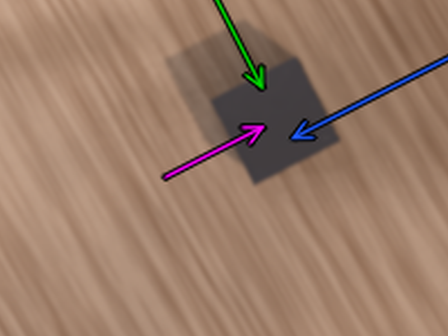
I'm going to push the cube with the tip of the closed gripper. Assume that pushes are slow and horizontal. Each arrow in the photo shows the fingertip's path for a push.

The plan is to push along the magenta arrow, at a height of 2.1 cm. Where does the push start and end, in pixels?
From (165, 177) to (262, 127)

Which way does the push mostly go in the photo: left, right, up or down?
right

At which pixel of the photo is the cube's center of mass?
(277, 119)

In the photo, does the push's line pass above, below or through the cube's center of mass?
Through it

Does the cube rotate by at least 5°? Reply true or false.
false
